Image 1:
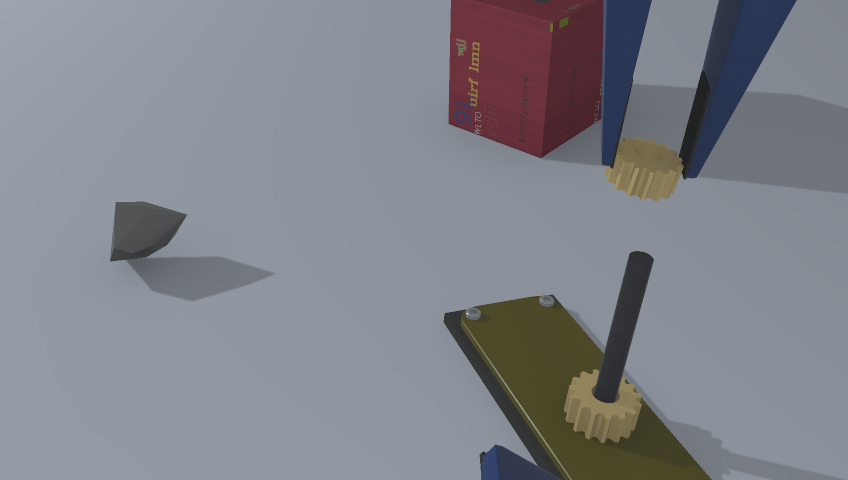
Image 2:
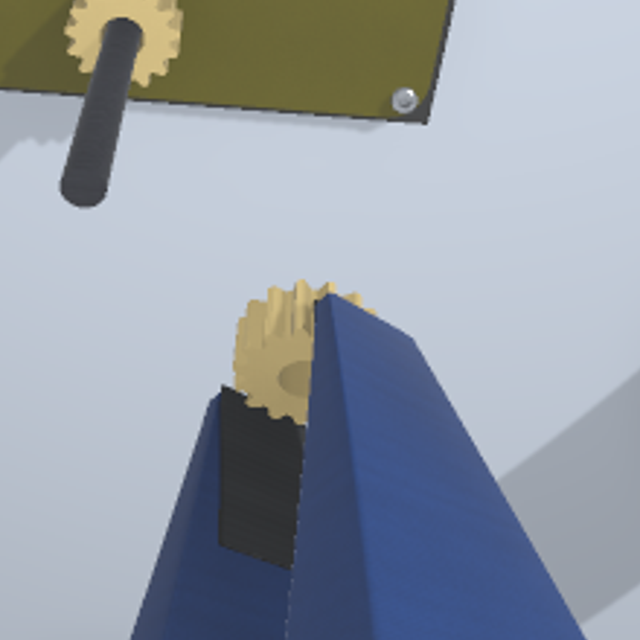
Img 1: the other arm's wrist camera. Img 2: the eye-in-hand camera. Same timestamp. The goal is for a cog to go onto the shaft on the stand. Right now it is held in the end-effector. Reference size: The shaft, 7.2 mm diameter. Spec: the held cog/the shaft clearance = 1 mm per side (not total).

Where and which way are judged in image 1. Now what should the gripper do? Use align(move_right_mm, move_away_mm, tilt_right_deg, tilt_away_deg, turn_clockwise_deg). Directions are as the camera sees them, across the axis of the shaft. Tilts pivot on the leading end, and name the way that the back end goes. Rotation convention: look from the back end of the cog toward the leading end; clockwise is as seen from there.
align(6.4, -43.4, -5, 2, 0)
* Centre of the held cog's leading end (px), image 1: [638, 181]
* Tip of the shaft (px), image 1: [641, 257]
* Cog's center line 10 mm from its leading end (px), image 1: [648, 155]
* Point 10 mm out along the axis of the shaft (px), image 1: [649, 228]
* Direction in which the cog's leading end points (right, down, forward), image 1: [-0.16, 0.81, 0.57]
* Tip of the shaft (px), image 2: [83, 188]
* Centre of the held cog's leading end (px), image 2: [308, 331]
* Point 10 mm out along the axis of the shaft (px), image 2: [73, 229]
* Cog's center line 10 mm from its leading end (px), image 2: [307, 377]
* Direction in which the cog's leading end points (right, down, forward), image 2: [0.08, -0.53, 0.84]
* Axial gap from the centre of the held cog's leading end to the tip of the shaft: 2.8 mm
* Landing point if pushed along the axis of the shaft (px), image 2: [307, 319]
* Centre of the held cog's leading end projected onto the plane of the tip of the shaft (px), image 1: [637, 189]
